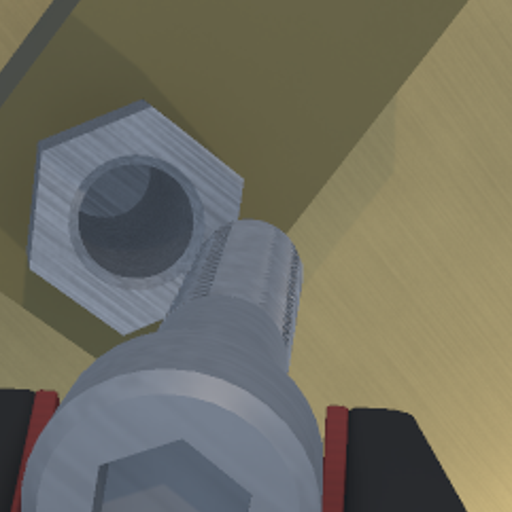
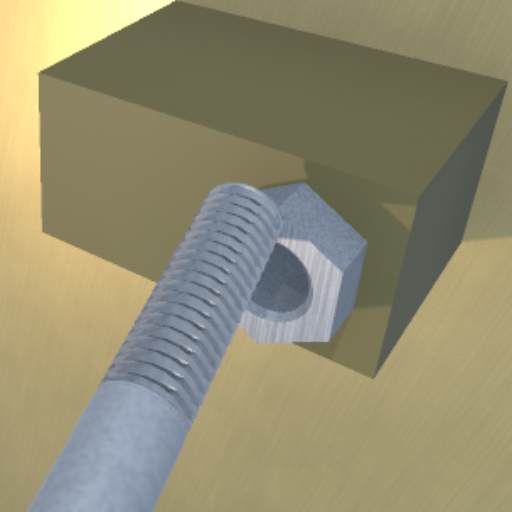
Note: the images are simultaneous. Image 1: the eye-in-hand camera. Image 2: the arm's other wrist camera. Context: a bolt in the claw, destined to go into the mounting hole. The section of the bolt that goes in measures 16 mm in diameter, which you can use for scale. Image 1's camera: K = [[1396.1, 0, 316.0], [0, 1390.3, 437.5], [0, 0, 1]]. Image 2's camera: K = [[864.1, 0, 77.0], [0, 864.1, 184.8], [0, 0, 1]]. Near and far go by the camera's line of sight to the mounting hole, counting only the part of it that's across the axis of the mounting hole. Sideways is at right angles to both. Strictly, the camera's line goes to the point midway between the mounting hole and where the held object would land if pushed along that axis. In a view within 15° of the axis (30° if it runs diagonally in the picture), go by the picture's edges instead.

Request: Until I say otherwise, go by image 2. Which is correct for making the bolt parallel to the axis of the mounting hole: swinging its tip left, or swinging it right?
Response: right
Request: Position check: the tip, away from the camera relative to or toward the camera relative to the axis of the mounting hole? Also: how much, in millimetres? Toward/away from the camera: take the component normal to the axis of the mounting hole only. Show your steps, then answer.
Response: Tip at [244, 213], mounting hole at [266, 279]
Gap along the axis ≈ 4.2 mm
Pushed straight in, it lands at [254, 203]
Its miss has a component of 47.1 px toward the camera
Scale that way ≈ 3.87 px/mm
Offset = 47.1 / 3.87 = 12.2 mm
Answer: 12.2 mm toward
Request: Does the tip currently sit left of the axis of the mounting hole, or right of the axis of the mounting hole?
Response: left
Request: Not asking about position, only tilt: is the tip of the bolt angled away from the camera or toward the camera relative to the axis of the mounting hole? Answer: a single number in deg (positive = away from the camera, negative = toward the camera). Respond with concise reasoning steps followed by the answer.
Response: If it were straight, the bolt would be seen about 40° from end-on
It's seen about 46° from end-on
Its tail end leans 46 - 40 = 6° away from the camera, so its tip points toward the camera
Answer: -6
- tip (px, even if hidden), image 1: [249, 270]
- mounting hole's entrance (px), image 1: [137, 223]
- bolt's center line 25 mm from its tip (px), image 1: [236, 310]
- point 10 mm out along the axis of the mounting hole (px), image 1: [145, 235]
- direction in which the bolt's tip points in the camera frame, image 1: [0.02, -0.32, 0.95]
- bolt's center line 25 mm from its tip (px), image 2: [196, 305]
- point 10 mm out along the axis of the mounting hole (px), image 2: [242, 305]
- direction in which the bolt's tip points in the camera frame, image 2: [0.45, -0.62, 0.64]
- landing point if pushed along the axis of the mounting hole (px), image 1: [244, 264]
